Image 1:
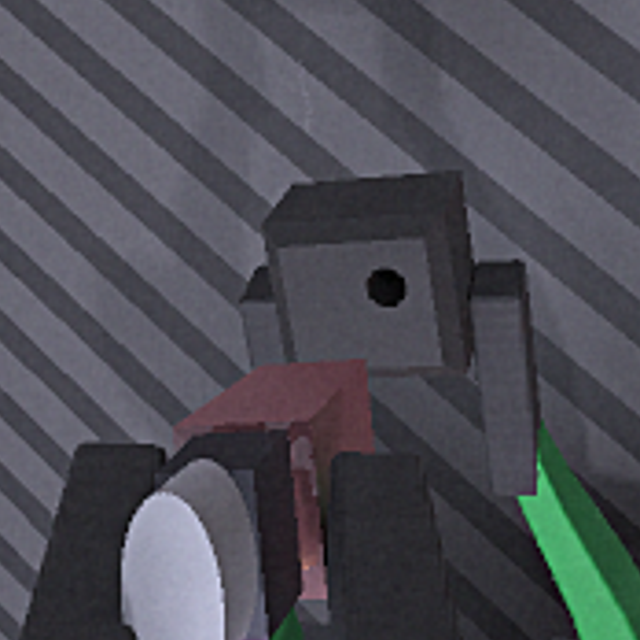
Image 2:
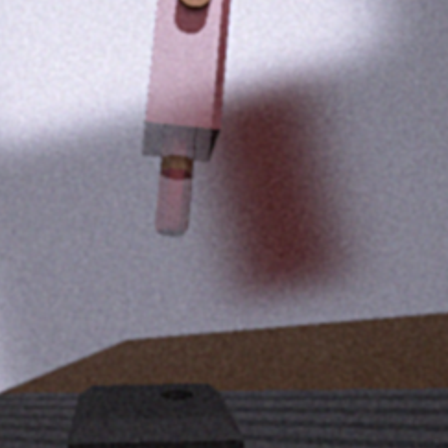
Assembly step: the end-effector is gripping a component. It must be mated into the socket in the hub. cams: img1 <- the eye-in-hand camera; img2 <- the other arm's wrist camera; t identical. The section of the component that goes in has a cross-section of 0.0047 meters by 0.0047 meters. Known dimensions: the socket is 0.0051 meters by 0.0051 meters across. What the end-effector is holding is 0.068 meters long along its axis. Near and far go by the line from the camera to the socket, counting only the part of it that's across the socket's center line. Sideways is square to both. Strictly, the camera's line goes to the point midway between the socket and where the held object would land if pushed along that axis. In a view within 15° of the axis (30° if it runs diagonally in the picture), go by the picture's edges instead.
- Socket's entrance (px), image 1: (386, 287)
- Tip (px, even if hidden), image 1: (338, 403)
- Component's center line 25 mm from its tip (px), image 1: (298, 451)
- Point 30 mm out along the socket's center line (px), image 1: (334, 399)
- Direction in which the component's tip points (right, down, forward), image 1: [0.21, 0.06, 0.98]
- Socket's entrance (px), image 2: (176, 394)
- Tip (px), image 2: (170, 233)
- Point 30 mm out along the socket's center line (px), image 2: (176, 198)
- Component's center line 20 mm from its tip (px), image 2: (182, 104)
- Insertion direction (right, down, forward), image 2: [0.01, 0.99, 0.13]
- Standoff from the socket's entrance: 25 mm
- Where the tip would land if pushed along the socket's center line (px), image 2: (171, 400)
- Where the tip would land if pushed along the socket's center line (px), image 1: (381, 311)
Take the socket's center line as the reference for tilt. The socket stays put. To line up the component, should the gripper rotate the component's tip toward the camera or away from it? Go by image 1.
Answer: Rotate the tip 18° toward the camera.
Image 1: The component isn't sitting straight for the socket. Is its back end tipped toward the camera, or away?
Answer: Toward
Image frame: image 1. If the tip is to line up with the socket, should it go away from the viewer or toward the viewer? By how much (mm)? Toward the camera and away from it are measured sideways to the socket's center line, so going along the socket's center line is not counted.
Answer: 3 mm toward
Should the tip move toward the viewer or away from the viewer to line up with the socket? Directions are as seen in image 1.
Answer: Toward
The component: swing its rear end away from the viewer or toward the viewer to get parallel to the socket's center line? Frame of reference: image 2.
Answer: Toward
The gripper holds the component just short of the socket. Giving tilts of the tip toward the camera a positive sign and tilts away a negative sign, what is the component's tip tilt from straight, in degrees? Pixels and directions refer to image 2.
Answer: +18°
